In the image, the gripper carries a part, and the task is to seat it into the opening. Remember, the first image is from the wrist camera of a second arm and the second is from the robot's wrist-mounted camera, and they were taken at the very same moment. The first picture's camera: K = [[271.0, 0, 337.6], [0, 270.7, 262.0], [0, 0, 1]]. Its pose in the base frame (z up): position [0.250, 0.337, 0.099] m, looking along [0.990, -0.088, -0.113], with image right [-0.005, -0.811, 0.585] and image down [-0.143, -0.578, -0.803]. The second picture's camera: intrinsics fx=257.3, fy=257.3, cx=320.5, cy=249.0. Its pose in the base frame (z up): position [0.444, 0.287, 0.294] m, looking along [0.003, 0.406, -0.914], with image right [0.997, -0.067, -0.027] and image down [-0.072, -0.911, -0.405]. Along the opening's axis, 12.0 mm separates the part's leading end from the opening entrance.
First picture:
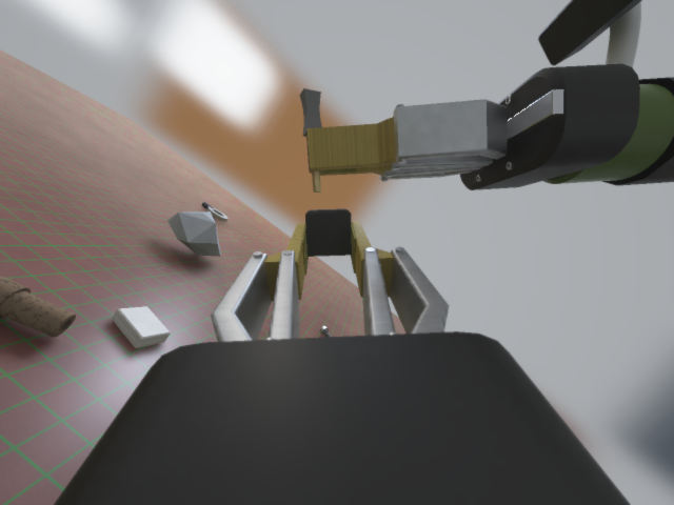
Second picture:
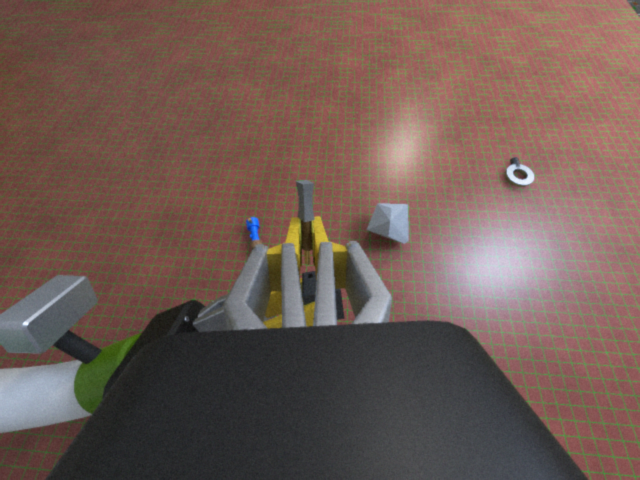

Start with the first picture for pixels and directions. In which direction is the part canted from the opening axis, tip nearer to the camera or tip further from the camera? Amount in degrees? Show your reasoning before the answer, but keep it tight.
Tip at (317, 191)
50 mm back along its center line: (311, 113)
If it were straight, that would be at (313, 108)
The difference has a component of 3.5 px further from the camera
At about 0.52 px/mm, that's 3.5 / 0.52 = 6.7 mm
Its rear end leans asin(6.7 / 50) = 8° that way, so its tip points nearer to the camera
=> Nearer, 8°
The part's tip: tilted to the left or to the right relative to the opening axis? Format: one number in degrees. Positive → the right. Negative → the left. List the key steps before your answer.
Tip at (317, 191)
50 mm back along its center line: (311, 113)
If it were straight, that would be at (313, 108)
The difference has a component of 2.4 px to the left
At about 1.59 px/mm, that's 2.4 / 1.59 = 1.5 mm
Its rear end leans asin(1.5 / 50) = 2° that way, so its tip points to the right
=> 2
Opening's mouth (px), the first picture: (318, 210)
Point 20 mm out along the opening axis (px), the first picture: (316, 179)
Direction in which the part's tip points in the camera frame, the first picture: [0.07, 0.99, 0.09]
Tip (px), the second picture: (307, 263)
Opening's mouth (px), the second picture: (310, 275)
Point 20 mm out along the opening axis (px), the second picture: (305, 254)
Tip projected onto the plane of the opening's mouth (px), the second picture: (310, 275)
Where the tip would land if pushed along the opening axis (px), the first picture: (318, 210)
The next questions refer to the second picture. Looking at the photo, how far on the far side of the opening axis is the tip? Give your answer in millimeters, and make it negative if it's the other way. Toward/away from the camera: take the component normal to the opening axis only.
-0.1
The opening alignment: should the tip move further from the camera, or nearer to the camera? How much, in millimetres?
Further, 0.1 mm
